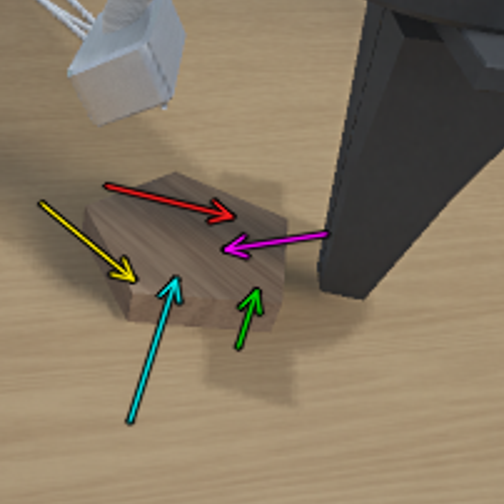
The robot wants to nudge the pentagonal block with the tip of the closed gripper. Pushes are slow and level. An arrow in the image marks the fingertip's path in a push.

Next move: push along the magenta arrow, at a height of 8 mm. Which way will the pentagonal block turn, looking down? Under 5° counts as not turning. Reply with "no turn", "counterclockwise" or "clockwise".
no turn
